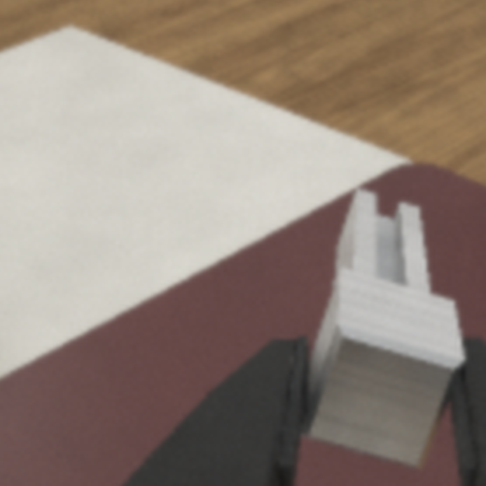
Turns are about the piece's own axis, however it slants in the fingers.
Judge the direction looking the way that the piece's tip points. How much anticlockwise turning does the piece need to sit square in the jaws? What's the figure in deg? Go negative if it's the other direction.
18
